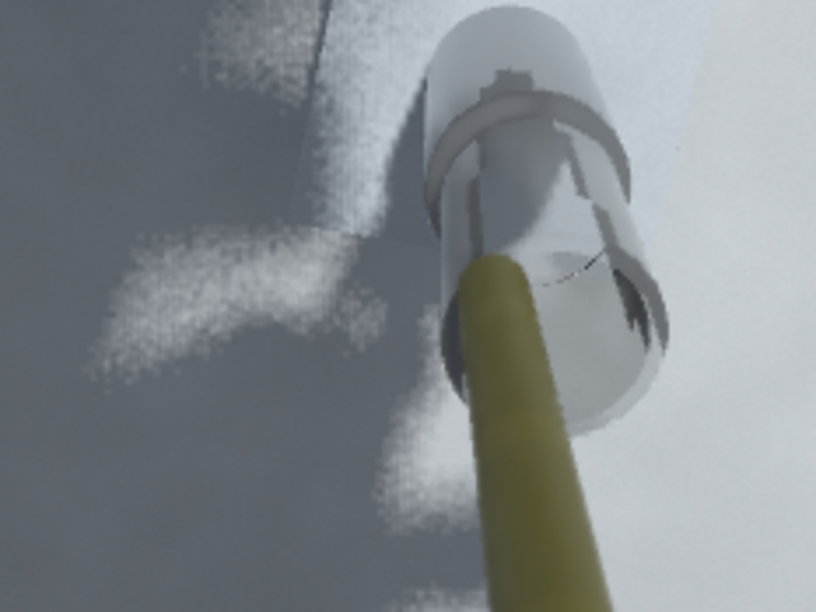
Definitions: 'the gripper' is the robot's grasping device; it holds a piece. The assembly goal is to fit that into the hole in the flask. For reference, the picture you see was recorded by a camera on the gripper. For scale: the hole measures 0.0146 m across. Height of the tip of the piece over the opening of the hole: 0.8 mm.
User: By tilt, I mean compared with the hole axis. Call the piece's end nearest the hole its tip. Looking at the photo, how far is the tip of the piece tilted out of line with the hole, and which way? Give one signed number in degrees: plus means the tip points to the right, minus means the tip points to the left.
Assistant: -2°
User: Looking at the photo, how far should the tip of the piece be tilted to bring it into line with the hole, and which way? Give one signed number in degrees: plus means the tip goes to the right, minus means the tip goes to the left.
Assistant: 2°
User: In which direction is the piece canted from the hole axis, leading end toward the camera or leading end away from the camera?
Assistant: Away
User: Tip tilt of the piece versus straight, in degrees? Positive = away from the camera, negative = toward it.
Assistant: +4°
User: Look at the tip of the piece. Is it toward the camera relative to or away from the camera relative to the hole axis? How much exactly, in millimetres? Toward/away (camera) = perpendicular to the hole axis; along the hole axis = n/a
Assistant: Toward, 6 mm
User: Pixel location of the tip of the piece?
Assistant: (492, 288)
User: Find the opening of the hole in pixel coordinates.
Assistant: (556, 340)
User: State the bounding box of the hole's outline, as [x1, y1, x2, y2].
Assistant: [461, 252, 649, 426]
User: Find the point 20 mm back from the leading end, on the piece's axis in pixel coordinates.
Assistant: (511, 393)
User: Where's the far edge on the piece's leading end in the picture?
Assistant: (497, 321)
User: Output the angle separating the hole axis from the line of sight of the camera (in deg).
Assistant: 26 degrees
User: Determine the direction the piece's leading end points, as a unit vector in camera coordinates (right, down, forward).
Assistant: [-0.21, -0.19, 0.96]
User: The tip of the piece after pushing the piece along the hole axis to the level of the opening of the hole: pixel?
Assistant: (492, 283)
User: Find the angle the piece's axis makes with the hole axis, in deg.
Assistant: 4 degrees
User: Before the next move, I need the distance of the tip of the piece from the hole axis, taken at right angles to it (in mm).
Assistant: 7 mm
